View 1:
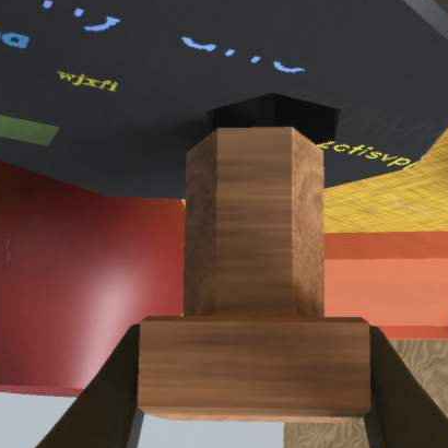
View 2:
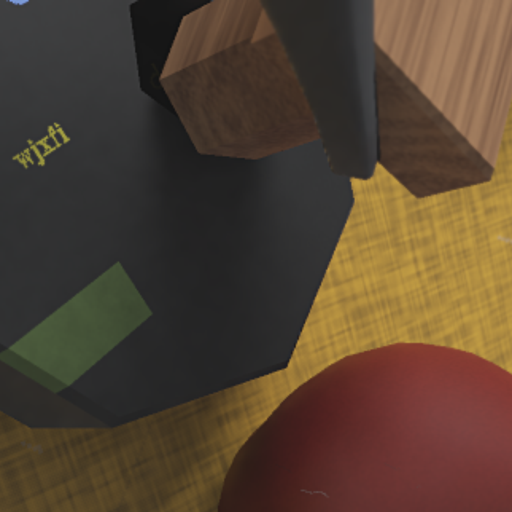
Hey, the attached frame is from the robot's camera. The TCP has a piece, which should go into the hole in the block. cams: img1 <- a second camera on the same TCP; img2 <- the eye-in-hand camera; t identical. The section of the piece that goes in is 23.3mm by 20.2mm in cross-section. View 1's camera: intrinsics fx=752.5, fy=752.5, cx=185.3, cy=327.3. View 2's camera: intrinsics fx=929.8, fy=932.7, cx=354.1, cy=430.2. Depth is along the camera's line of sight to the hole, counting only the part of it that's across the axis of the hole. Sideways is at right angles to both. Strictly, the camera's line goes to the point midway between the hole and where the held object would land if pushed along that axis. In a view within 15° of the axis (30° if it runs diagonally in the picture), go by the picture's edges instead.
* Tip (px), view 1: (254, 151)
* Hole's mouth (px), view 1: (272, 126)
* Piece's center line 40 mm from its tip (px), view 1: (252, 386)
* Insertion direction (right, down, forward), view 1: [0.04, -0.99, 0.15]
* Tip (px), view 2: (221, 90)
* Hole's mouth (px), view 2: (192, 56)
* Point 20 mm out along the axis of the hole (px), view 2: (277, 16)
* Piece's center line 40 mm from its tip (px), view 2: (419, 6)
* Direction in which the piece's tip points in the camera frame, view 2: [-0.73, 0.02, 0.69]
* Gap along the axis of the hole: 2.2 mm
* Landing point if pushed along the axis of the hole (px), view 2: (212, 94)
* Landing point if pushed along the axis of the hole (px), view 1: (254, 139)

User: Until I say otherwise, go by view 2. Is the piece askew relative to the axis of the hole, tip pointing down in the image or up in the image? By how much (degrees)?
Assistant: Down, 1 degree

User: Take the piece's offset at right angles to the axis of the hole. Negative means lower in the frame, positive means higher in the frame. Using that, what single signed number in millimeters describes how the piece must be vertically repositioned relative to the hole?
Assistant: +6.2 mm

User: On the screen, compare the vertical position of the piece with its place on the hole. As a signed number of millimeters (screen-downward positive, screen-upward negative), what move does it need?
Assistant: -6.2 mm

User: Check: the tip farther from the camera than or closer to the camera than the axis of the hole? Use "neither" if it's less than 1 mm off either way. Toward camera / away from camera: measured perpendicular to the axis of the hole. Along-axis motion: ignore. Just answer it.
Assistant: neither

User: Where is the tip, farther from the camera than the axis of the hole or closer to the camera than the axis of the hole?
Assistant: Farther

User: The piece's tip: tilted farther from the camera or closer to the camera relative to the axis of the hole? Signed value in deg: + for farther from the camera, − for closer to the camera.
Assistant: -1

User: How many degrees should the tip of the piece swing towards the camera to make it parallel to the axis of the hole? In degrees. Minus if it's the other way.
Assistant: -1

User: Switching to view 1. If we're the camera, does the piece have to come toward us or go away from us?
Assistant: toward us

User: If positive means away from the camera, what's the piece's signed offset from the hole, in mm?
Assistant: +5.5 mm
